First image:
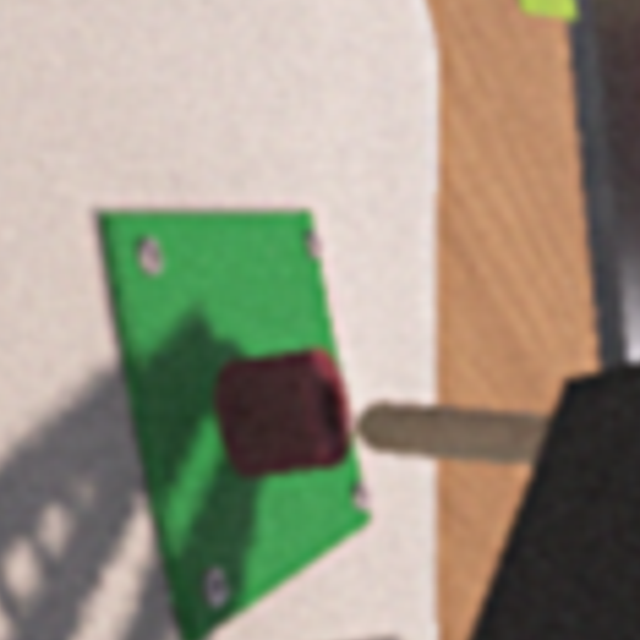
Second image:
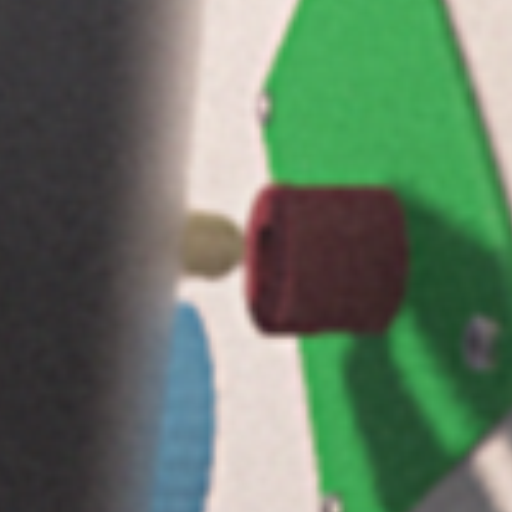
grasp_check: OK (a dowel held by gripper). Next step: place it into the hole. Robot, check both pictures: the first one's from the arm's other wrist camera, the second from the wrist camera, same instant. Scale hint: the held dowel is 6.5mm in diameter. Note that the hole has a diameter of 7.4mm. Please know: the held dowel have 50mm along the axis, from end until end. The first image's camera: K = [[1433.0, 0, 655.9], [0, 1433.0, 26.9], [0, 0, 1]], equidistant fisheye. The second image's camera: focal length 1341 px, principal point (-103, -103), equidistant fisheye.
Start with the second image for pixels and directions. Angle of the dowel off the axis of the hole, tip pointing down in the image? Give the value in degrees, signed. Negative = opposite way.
5
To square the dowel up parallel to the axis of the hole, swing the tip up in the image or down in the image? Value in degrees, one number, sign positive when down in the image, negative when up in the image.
-5
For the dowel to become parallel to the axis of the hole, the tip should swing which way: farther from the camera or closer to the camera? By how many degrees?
Closer, 12°
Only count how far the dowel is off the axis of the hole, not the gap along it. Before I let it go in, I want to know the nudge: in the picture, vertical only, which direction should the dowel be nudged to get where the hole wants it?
Down
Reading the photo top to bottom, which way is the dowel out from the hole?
Toward the top
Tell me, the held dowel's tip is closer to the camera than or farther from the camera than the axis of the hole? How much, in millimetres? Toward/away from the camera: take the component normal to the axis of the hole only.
Closer, 2.5 mm
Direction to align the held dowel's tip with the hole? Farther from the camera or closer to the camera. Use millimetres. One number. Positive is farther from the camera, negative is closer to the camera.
2.5
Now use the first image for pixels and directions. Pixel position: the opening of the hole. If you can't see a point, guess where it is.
(331, 406)
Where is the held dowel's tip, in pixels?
(357, 424)
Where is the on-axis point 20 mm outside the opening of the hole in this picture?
(489, 382)
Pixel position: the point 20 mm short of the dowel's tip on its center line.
(519, 438)
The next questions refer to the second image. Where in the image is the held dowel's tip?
(241, 249)
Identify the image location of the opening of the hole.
(263, 259)
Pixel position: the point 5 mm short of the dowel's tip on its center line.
(194, 244)
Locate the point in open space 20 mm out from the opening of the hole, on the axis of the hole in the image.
(60, 255)
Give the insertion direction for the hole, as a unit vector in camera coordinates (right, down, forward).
[1.00, 0.06, 0.03]
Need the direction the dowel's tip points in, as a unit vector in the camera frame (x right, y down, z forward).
[0.96, 0.20, 0.20]
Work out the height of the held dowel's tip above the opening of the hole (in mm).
3.0 mm
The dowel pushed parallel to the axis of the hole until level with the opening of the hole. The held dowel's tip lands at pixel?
(271, 250)
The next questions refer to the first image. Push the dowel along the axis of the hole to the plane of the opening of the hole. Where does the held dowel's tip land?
(334, 428)
